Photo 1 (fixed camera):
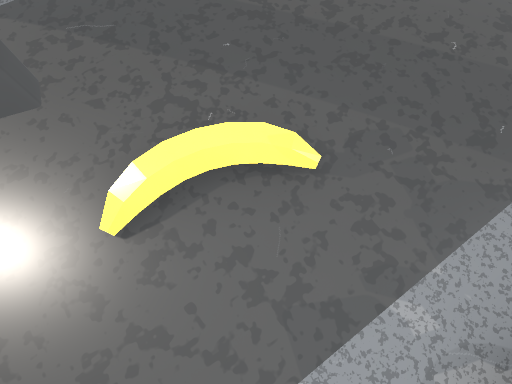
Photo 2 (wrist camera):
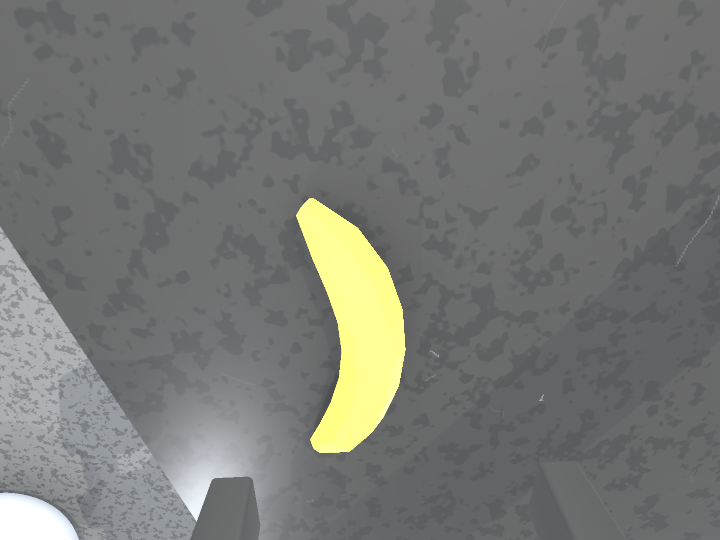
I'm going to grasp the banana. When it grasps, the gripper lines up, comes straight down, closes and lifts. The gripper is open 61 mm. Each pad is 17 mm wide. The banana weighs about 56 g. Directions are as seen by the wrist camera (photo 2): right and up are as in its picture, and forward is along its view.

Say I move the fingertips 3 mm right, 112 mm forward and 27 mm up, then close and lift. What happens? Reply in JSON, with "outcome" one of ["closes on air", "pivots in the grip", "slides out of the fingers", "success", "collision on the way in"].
{"outcome": "success"}

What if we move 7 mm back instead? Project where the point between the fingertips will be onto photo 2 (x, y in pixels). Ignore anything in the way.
(398, 513)

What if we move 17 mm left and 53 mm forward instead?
(332, 421)

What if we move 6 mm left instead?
(369, 496)

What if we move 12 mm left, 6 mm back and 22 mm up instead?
(338, 405)
